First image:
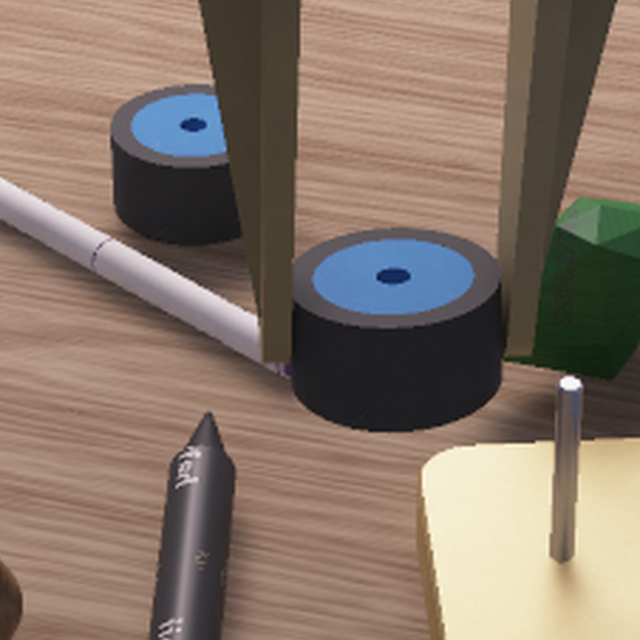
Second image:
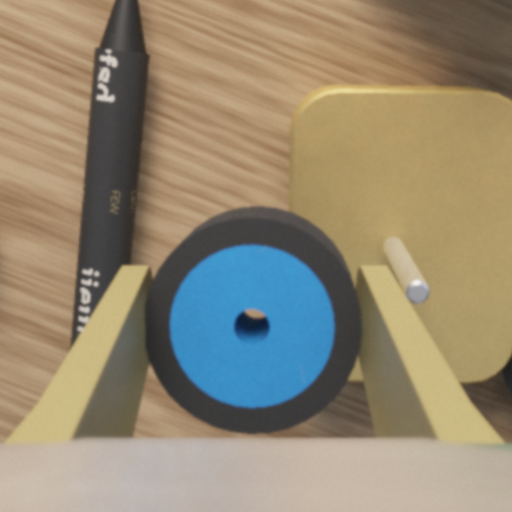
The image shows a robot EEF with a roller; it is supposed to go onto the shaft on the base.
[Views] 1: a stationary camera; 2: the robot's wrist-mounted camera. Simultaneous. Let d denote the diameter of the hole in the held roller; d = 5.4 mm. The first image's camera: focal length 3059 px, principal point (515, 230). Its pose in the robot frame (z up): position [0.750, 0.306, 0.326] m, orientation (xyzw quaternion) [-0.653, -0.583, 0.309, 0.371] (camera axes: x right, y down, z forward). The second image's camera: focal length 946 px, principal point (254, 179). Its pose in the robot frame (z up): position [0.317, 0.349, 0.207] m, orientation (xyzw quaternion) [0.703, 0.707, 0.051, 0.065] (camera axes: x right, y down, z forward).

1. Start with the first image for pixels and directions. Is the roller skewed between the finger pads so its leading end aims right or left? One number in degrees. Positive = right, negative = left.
3
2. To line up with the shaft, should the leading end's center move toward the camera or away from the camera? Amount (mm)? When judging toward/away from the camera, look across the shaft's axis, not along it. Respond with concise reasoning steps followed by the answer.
The first image: leading end at (397, 381), shaft at (570, 383)
The second image: leading end at (257, 302), shaft at (418, 293)
Let g be the gap along the axis, d the offset away from the first image's camera, and s the offset to the right in the first image
s ≈ -27.0 mm
In the first image it looks -1.0 mm out along the axis: 0.82 g + 0.57 d + 0.02 s = -1.0
In the second image it looks -10.8 mm out along the axis: 0.31 g - 0.76 d + 0.57 s = -10.8
Solving: g = 2.8 mm, d = -4.9 mm
Answer: 4.9 mm away
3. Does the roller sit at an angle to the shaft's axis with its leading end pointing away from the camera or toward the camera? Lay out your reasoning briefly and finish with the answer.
If it were straight, the roller would be seen about 55° from end-on
It's seen about 60° from end-on
Its tail end leans 60 - 55 = 5° away from the camera, so its leading end points toward the camera
Answer: Toward
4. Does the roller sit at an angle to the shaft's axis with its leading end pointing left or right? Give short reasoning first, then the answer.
Leading end at (397, 381)
10 mm back along its center line: (395, 325)
If it were straight, that would be at (397, 328)
The difference has a component of 2.8 px left
At about 6.51 px/mm, that's 2.8 / 6.51 = 0.4 mm
Its tail end leans asin(0.4 / 10) = 2° that way, so its leading end points right
Answer: Right
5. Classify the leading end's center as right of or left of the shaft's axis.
Left
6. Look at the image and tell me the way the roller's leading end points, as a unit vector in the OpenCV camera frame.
[0.01, 0.89, 0.46]
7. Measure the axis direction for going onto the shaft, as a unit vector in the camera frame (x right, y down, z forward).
[-0.03, 0.85, 0.53]
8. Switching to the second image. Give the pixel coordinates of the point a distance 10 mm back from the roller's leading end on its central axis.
(254, 314)
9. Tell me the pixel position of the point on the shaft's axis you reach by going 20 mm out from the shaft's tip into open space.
(438, 330)
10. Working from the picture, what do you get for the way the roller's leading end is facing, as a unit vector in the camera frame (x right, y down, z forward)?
[0.05, -0.07, 1.00]
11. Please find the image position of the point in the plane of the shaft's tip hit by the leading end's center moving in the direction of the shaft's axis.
(257, 297)
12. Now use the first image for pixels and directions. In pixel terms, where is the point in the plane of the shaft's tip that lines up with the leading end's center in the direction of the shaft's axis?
(397, 395)
